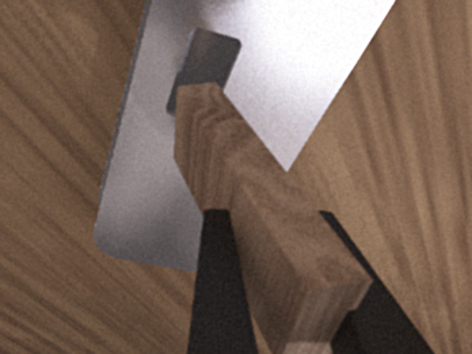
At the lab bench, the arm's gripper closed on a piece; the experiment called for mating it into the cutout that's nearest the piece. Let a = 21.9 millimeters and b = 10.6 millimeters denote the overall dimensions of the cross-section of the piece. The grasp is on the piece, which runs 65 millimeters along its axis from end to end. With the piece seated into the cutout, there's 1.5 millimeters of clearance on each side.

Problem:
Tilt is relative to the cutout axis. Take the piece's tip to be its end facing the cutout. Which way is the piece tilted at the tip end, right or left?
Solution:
Left
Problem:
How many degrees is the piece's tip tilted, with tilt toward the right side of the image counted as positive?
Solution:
-15°
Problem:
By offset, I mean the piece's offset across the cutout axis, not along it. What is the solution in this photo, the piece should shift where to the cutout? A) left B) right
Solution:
B
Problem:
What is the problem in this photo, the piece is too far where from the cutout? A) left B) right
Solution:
A
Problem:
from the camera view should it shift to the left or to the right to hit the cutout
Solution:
to the right
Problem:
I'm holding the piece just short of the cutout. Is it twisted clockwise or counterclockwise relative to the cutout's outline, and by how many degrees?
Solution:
Counterclockwise, 14 degrees.
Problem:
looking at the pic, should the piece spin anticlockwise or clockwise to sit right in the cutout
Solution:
clockwise
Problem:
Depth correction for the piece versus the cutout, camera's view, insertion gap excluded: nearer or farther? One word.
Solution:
nearer
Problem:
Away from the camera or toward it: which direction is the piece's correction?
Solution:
Toward the camera.
